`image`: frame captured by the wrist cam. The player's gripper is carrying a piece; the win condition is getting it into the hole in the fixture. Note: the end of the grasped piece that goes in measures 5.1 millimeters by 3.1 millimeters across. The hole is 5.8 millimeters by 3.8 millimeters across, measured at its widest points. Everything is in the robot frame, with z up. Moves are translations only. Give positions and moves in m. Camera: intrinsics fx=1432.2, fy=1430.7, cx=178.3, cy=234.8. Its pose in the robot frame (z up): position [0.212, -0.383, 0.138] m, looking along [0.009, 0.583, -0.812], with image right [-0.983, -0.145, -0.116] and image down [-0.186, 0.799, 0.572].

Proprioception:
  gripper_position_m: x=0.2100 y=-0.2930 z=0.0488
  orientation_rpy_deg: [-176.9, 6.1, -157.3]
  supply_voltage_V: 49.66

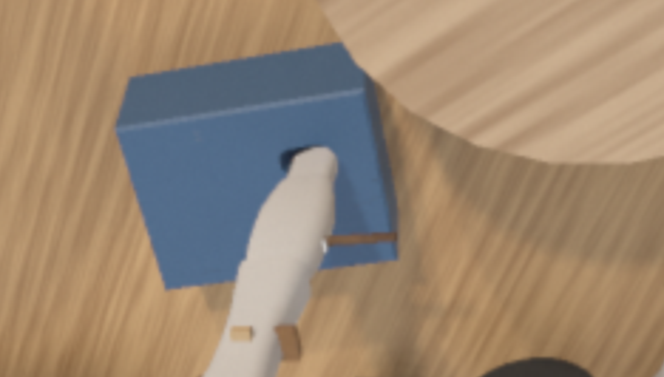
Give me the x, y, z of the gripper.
x=0.2100 y=-0.2930 z=0.0488
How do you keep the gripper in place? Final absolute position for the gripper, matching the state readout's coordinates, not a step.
x=0.2100 y=-0.2930 z=0.0488
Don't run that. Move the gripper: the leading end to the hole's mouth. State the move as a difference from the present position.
x=0.0015 y=0.0019 z=-0.0005
